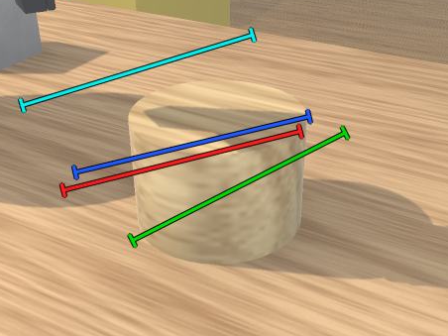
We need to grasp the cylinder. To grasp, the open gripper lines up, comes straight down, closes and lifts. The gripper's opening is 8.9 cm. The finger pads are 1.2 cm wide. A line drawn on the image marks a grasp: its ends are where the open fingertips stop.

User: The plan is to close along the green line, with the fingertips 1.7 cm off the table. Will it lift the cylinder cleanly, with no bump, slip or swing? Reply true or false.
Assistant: true
